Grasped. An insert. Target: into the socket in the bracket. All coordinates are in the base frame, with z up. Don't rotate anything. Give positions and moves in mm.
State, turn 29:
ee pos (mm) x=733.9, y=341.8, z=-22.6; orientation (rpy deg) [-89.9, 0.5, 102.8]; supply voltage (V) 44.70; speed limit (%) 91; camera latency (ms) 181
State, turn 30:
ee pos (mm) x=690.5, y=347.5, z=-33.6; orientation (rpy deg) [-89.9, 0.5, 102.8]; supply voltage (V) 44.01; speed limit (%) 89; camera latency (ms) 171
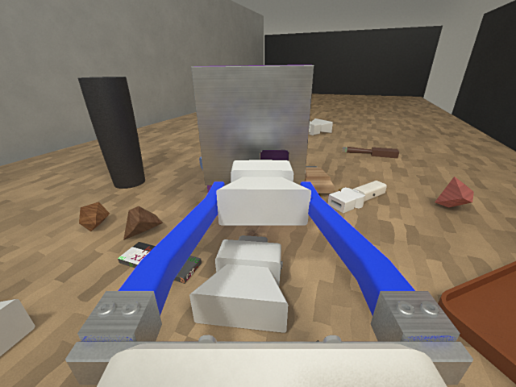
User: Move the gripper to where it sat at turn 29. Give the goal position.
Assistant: x=733.9, y=341.8, z=-22.6
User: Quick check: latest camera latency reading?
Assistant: 171 ms
